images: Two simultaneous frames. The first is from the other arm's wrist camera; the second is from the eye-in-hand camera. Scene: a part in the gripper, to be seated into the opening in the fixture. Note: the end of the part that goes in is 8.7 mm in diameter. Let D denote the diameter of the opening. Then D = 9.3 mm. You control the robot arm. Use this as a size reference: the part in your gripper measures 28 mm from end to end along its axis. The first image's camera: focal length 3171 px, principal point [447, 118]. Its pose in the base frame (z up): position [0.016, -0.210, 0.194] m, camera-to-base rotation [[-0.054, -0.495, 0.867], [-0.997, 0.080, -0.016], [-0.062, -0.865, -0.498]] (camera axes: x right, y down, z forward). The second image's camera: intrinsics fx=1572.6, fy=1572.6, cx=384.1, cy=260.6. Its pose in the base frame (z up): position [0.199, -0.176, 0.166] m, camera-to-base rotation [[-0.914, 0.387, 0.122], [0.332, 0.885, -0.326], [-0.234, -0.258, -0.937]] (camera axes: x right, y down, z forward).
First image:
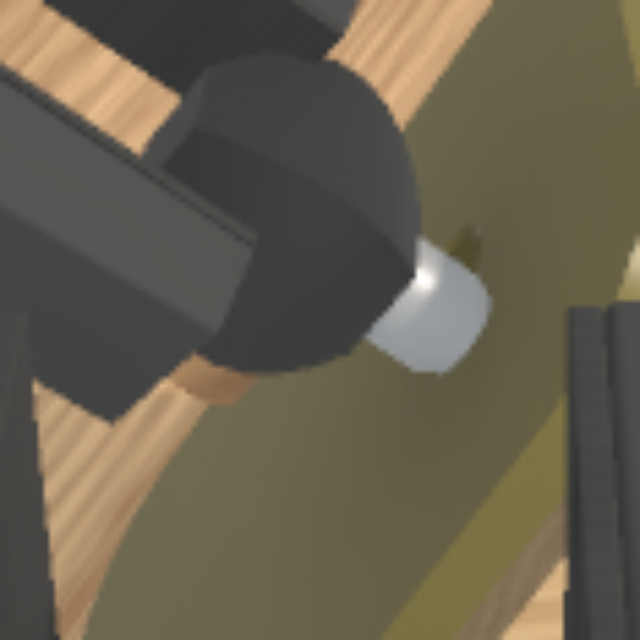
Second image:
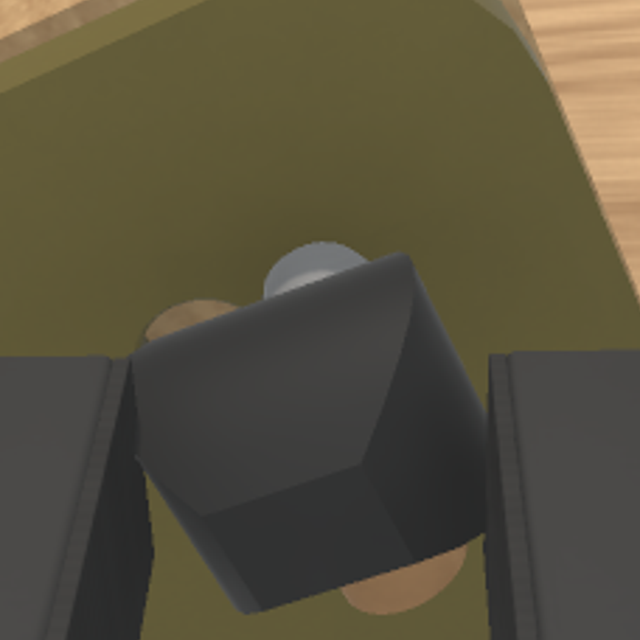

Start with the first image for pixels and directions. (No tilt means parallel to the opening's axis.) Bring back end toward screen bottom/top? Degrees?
Toward screen bottom, 7.4°

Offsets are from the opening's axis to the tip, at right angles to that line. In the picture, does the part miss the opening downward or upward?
It misses downward in the picture.

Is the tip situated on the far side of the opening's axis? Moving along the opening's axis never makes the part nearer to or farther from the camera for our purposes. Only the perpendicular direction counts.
No

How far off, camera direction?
10.6 mm too close to the camera.

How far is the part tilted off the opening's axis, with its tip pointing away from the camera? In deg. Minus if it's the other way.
-2.8

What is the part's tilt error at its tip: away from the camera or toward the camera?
The tip is off by 2.8° toward the camera.

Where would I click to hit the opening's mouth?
[447, 281]

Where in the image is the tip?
[462, 335]

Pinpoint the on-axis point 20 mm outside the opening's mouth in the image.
[230, 172]

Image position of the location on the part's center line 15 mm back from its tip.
[305, 227]

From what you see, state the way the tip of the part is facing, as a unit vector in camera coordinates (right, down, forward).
[0.79, 0.56, 0.25]

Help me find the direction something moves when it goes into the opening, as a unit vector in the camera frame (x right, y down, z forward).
[0.84, 0.44, 0.30]

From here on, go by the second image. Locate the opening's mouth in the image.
[203, 353]

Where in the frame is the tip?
[324, 282]

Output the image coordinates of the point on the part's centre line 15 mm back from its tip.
[317, 408]

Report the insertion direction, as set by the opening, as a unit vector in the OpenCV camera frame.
[-0.13, -0.57, 0.81]

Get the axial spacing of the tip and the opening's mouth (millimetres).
0.6

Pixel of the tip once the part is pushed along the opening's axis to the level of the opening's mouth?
[323, 277]

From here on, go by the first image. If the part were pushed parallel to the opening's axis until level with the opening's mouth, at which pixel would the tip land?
[469, 338]

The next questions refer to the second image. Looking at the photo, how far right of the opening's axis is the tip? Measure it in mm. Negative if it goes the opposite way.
+9.5
